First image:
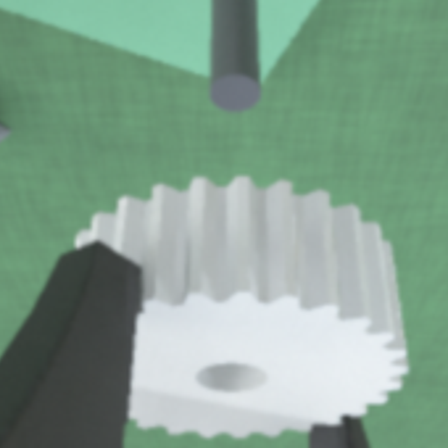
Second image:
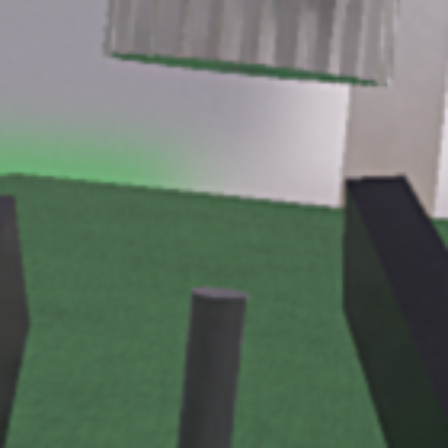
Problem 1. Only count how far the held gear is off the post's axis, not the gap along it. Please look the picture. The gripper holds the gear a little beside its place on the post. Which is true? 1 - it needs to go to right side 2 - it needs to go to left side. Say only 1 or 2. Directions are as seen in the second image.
2
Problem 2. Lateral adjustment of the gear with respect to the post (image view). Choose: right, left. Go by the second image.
Left
